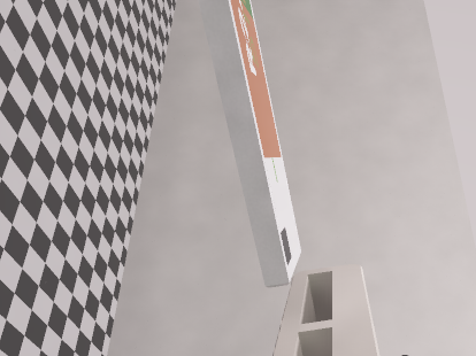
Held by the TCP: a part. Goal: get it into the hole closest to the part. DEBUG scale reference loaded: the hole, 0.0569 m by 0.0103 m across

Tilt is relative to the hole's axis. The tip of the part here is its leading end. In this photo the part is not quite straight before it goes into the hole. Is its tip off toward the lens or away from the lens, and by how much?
Toward the lens, 3°
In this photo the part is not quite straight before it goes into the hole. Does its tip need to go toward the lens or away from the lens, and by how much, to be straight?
Away from the lens, 3°
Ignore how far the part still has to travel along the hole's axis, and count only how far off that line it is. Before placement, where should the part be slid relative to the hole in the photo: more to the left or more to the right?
It should be slid more to the right.
